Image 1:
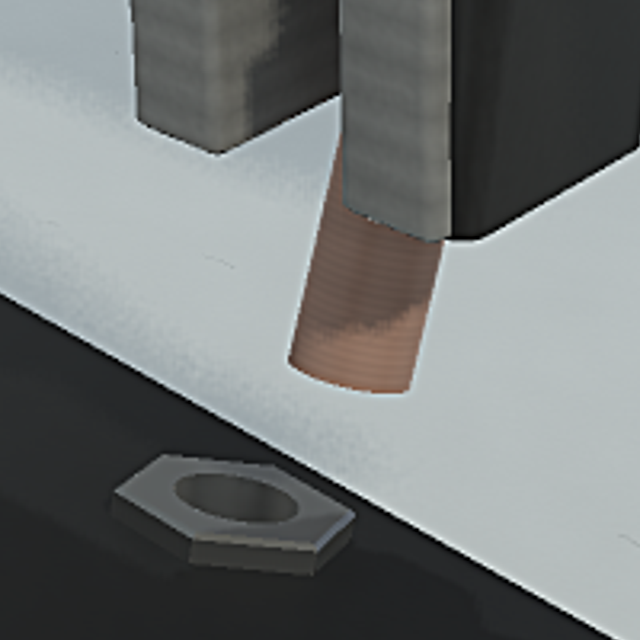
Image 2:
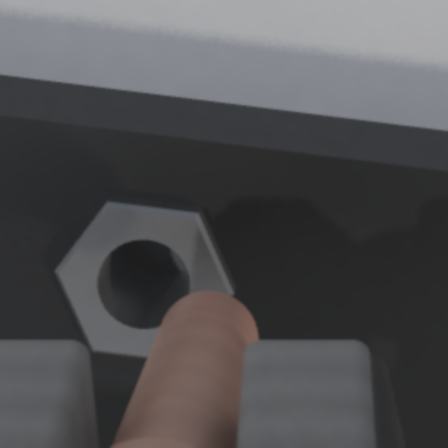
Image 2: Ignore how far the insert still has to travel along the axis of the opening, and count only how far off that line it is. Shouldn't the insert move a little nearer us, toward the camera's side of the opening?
No
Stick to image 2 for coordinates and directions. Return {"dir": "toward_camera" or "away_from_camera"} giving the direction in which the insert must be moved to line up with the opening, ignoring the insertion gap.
{"dir": "away_from_camera"}
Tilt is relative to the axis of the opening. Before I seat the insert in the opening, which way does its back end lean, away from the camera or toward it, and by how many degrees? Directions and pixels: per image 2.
Toward the camera, by 4 degrees.
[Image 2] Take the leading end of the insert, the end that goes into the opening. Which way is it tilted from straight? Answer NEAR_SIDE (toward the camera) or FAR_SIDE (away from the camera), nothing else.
FAR_SIDE
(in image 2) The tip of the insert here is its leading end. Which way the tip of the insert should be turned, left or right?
It should be turned to the left.
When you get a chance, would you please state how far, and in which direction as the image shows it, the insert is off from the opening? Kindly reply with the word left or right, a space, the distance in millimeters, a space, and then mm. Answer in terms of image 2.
right 7.0 mm
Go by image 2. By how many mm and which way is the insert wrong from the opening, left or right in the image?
7.0 mm right
